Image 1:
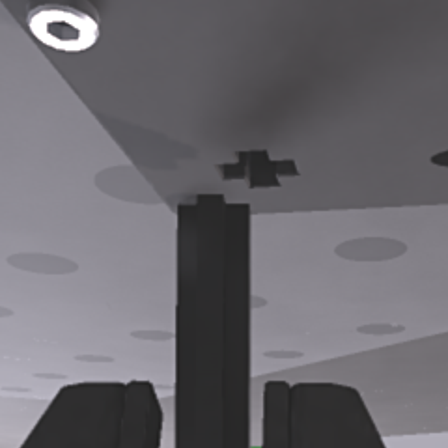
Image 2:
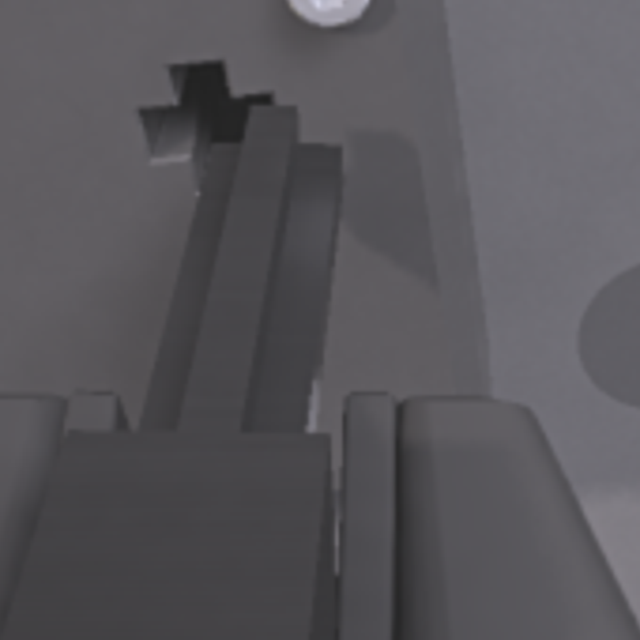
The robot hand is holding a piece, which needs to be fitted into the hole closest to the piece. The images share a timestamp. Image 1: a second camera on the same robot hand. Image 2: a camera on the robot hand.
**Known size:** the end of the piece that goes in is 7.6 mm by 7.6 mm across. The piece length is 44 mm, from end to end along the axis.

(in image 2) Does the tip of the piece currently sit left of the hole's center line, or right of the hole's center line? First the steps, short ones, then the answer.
Tip at (278, 163), hole at (210, 128)
Gap along the axis ≈ 4.4 mm
Pushed straight in, it lands at (284, 128)
Its miss has a component of 72.4 px right
Scale that way ≈ 16.44 px/mm
Offset = 72.4 / 16.44 = 4.4 mm
So: right

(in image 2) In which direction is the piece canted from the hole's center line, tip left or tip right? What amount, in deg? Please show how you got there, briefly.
Tip at (278, 163)
30 mm back along its center line: (214, 509)
If it were straight, that would be at (223, 506)
The difference has a component of 8.5 px left
At about 23.15 px/mm, that's 8.5 / 23.15 = 0.4 mm
Its back end leans asin(0.4 / 30) = 1° that way, so its tip points right
So: right, 1 degree

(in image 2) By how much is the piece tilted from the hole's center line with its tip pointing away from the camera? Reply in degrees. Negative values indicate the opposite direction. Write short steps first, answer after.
If it were straight, the piece would be seen about 30° from end-on
It's seen about 30° from end-on
Its back end leans 30 - 30 = 0°
So: 0

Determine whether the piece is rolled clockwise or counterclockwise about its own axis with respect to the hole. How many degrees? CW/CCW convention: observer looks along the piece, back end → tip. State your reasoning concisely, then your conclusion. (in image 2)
Across its tip, its midline runs from (214, 162) to (343, 164)
Matched to the hole, that would run from (215, 170) to (342, 156)
So it's rolled about 8° clockwise
So: clockwise, 8 degrees

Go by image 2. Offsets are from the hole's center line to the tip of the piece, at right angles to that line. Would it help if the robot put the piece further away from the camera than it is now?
Yes
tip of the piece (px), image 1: (214, 208)
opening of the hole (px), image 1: (257, 170)
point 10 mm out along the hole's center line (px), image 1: (256, 259)
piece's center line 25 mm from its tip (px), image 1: (213, 440)
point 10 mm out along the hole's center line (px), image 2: (189, 213)
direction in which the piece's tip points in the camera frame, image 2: [0.02, -0.65, 0.76]
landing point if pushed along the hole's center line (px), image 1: (215, 170)
